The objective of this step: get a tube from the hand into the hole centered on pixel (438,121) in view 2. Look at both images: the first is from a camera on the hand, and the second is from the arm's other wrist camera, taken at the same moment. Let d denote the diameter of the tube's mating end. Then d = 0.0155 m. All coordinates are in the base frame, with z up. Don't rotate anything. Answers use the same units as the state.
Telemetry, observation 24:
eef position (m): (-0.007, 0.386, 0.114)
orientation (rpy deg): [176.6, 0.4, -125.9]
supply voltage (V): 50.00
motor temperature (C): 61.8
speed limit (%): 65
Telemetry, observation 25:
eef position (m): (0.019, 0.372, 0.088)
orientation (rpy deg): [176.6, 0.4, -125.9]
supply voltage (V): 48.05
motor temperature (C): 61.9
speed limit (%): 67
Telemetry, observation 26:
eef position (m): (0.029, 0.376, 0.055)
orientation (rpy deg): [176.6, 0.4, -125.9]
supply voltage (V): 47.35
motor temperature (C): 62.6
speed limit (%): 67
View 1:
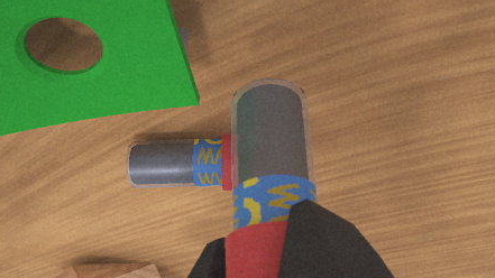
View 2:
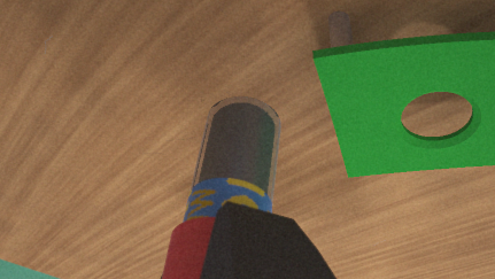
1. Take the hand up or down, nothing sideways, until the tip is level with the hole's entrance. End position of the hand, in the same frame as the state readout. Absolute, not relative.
(0.029, 0.376, 0.049)

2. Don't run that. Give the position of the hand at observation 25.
(0.019, 0.372, 0.088)

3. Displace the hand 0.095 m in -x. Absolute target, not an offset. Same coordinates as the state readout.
(-0.066, 0.376, 0.055)
